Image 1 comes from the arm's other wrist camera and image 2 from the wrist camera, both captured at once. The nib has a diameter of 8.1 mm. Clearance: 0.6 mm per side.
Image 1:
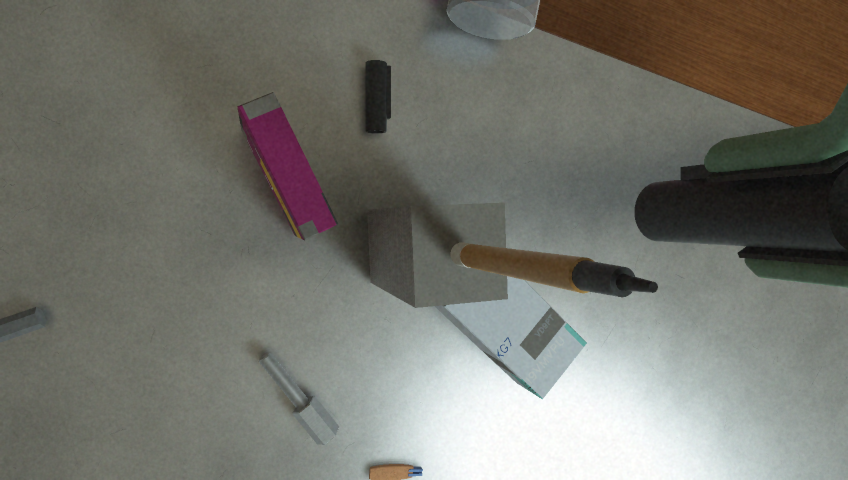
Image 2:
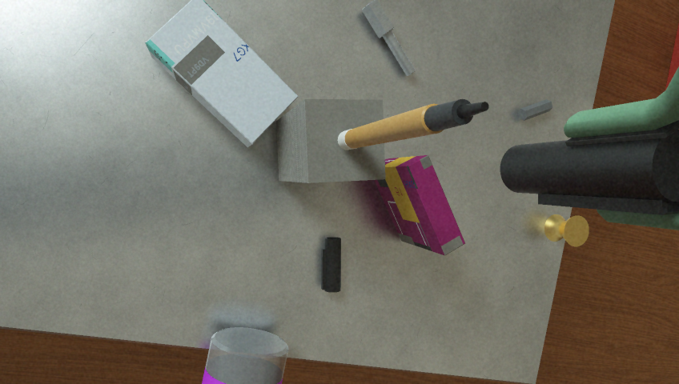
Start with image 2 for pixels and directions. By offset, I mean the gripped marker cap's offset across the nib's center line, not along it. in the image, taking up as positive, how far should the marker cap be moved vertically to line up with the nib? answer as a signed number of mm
+17.1 mm
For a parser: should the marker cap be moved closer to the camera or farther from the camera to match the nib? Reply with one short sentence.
It should be moved closer to the camera.
